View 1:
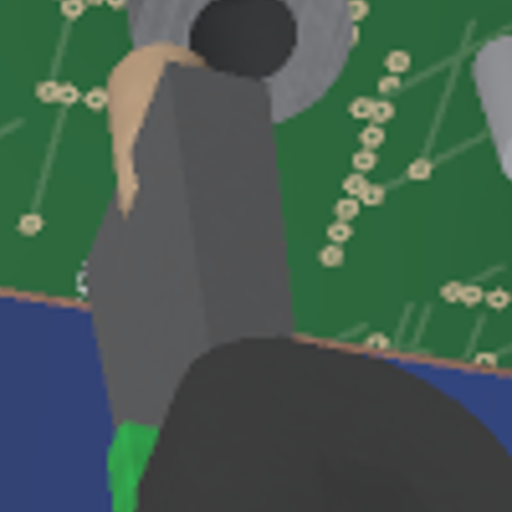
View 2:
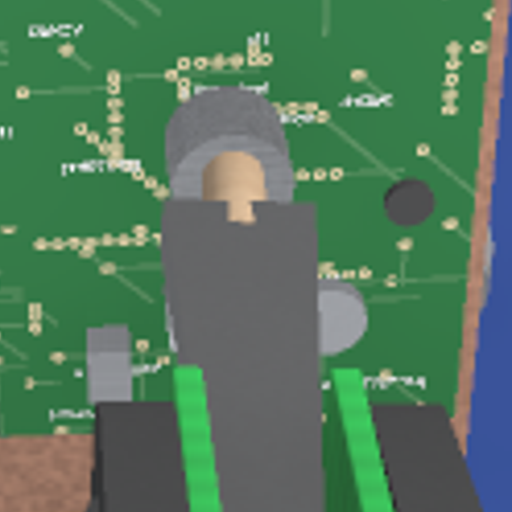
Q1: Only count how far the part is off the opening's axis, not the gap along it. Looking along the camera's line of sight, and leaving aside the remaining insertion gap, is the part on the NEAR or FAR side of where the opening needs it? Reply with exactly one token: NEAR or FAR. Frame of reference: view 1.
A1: NEAR

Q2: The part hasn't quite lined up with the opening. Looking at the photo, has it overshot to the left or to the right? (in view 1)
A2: It has overshot to the left.

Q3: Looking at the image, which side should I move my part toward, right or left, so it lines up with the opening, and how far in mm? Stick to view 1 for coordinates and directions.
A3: Right, 4.3 mm

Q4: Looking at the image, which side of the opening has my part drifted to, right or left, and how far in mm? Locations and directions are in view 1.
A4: Left, 4.3 mm

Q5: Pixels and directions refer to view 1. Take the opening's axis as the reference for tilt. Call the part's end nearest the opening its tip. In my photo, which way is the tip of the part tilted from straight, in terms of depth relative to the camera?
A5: Toward the camera
